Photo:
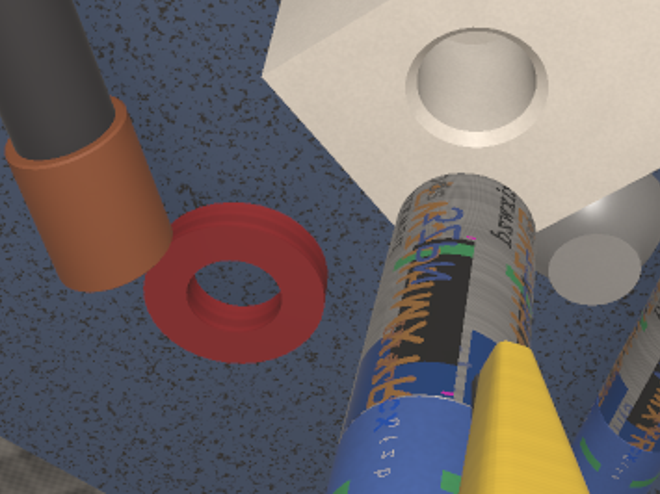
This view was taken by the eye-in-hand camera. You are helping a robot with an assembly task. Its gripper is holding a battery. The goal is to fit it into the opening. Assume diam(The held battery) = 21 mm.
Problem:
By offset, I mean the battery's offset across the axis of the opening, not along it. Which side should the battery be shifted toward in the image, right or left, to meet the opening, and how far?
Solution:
Right, 2.4 mm
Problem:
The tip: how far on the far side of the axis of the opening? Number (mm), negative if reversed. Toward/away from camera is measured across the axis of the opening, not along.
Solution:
-0.3
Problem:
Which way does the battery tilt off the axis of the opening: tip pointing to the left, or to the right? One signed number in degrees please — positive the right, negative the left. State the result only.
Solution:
6
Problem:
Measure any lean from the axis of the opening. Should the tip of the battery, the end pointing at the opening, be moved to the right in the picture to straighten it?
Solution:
No
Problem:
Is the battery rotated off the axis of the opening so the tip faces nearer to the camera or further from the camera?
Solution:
Further
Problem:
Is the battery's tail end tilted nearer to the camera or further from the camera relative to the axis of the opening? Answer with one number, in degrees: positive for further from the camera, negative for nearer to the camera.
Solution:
-7
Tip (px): (466, 233)
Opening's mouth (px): (476, 88)
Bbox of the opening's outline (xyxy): [416, 37, 536, 138]
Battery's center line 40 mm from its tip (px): (435, 426)
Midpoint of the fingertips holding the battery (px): (449, 449)
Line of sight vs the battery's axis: 34°
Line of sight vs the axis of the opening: 34°
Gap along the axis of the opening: 38.7 mm
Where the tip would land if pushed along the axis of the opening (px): (463, 87)
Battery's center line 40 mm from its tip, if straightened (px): (469, 460)
